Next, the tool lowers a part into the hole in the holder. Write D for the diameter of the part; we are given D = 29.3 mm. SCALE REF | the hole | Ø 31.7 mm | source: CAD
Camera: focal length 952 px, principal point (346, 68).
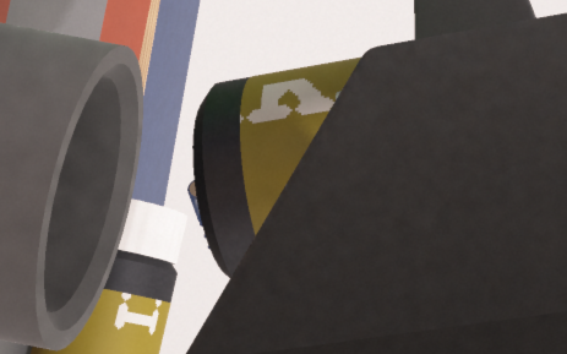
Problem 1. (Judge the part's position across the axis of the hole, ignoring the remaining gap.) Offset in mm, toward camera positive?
-7 mm

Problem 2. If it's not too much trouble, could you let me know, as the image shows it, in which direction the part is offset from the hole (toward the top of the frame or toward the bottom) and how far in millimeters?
Toward the top of the frame, 4 mm

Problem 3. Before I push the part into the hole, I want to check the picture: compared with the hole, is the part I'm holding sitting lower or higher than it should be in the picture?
higher

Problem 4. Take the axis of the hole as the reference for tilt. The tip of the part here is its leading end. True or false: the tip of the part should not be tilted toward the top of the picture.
False

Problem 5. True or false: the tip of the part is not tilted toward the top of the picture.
True

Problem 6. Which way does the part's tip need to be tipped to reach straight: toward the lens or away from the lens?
Toward the lens, by 9°.
